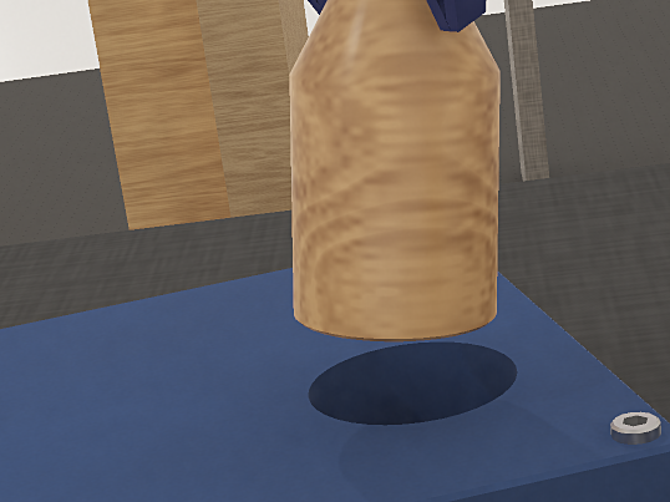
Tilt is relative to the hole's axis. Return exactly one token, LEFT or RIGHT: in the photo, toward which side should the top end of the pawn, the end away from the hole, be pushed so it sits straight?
LEFT
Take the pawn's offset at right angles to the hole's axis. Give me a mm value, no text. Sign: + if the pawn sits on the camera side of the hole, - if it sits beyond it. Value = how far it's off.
8.0
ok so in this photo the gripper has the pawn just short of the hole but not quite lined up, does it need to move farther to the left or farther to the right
farther to the right
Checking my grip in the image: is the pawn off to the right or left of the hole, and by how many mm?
Left, 1.2 mm
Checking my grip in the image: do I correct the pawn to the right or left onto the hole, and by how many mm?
Right, 1.2 mm
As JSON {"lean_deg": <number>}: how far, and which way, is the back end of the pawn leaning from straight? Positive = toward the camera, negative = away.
{"lean_deg": -5}
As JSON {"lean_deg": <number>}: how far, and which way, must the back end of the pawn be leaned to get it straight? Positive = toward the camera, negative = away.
{"lean_deg": 5}
